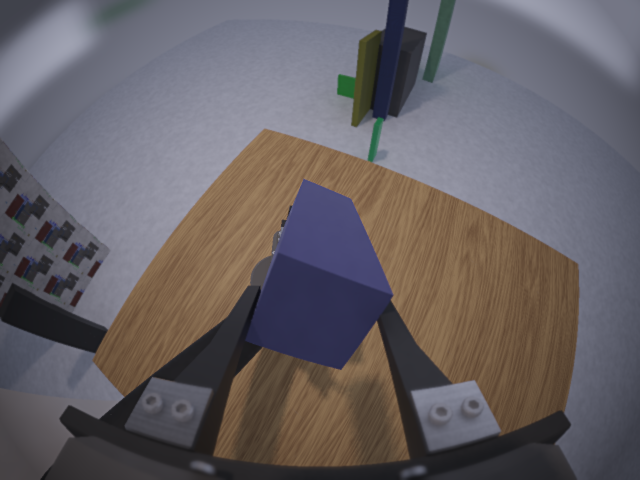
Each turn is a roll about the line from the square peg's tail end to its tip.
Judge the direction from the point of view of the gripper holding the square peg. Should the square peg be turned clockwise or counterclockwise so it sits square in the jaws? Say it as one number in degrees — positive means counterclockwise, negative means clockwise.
23

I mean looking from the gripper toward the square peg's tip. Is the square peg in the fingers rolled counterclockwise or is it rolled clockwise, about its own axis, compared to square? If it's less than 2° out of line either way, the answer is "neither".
clockwise

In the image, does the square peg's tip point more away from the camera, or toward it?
away

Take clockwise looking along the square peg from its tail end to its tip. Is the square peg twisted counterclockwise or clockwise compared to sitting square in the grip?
clockwise
